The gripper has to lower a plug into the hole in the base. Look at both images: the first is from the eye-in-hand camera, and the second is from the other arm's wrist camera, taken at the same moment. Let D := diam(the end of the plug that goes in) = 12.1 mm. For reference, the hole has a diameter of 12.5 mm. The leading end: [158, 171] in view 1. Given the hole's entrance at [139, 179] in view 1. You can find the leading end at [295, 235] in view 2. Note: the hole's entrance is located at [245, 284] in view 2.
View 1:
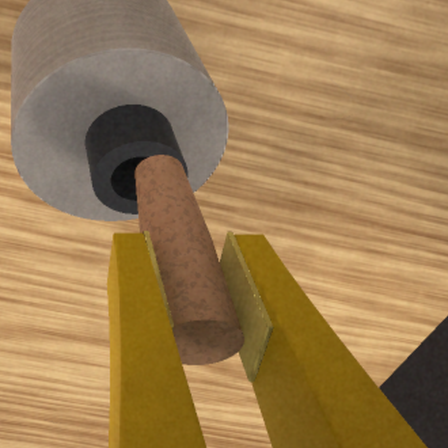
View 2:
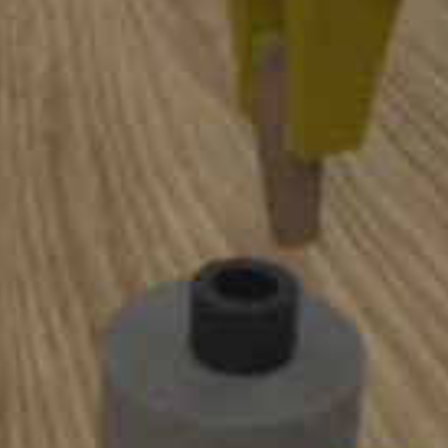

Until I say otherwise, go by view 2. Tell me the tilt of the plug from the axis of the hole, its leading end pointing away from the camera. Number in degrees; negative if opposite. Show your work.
If it were straight, the plug would be seen about 62° from end-on
It's seen about 60° from end-on
Its tail end leans 62 - 60 = 2° towards the camera, so its leading end points away from the camera
Final answer: 2
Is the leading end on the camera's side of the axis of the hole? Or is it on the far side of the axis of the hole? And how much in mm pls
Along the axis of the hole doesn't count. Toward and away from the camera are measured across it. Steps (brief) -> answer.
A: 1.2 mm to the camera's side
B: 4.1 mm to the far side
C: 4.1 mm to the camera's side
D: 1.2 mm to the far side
View 2: leading end at [295, 235], hole at [245, 284]
View 1: leading end at [158, 171], hole at [139, 179]
Let g be the gap along the axis, d the offset away from view 2's camera, and s the offset to the right in view 2
s ≈ 8.8 mm
In view 2 it looks 9.6 mm out along the axis: 0.86 g + 0.5 d - 0.01 s = 9.6
In view 1 it looks -0.5 mm out along the axis: 0.68 g - 0.55 d - 0.49 s = -0.5
Solving: g = 8.9 mm, d = 4.1 mm
Final answer: B
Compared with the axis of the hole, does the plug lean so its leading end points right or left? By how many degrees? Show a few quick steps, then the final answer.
Leading end at [295, 235]
30 mm back along its center line: [287, 90]
If it were straight, that would be at [305, 88]
The difference has a component of 17.5 px left
At about 5.55 px/mm, that's 17.5 / 5.55 = 3.2 mm
Its tail end leans asin(3.2 / 30) = 6° that way, so its leading end points right
Final answer: 6° right
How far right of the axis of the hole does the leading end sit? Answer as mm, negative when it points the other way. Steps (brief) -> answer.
Leading end at [295, 235], hole at [245, 284]
Gap along the axis ≈ 8.9 mm
Pushed straight in, it lands at [292, 276]
Its miss has a component of 46.6 px right
Scale that way ≈ 5.26 px/mm
Offset = 46.6 / 5.26 = 8.9 mm
Final answer: 8.9
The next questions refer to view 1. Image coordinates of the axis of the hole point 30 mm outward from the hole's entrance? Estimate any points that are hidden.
[172, 295]
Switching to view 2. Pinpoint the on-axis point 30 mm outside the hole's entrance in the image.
[252, 139]
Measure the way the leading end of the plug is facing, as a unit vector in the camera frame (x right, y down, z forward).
[0.08, 0.92, 0.38]
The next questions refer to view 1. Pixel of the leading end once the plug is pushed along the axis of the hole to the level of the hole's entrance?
[149, 143]
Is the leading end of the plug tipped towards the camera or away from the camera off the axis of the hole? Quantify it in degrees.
5° towards
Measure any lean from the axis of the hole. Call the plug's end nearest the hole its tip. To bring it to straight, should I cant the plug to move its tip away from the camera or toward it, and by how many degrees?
Tip away from the camera, 5°
